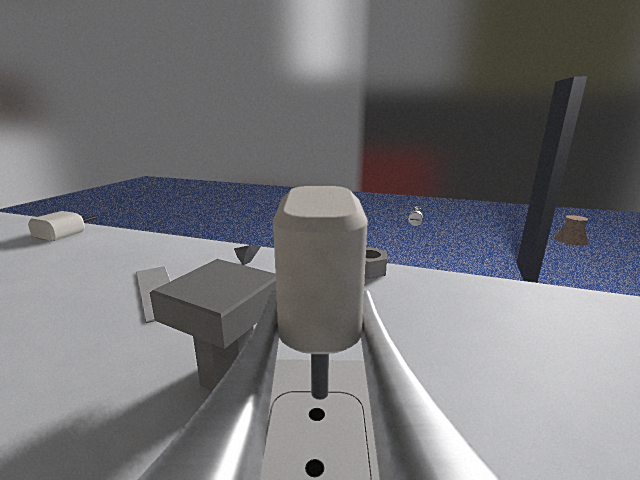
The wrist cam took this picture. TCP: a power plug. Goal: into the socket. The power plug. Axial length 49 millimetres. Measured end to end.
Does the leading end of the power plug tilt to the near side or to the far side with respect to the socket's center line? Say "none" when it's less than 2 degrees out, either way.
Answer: none
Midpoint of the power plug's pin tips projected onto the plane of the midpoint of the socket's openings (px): (319, 441)
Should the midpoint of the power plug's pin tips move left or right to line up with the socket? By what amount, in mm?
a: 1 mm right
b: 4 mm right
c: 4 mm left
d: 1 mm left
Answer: d
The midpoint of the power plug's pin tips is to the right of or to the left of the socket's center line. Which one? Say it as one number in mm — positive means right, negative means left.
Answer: 1
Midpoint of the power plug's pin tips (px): (319, 369)
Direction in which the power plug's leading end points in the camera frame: [0.00, 0.94, 0.35]
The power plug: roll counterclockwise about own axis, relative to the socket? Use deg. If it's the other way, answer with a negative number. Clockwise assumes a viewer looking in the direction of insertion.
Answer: 1
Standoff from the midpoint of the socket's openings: 28 mm
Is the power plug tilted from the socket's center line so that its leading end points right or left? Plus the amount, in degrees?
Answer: 0 degrees
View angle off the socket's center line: 40 degrees
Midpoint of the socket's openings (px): (315, 438)
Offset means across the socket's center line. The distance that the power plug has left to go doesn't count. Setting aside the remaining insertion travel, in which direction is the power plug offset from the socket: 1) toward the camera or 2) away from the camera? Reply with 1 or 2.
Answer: 1
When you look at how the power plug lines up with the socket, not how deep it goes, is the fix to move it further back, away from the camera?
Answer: Yes
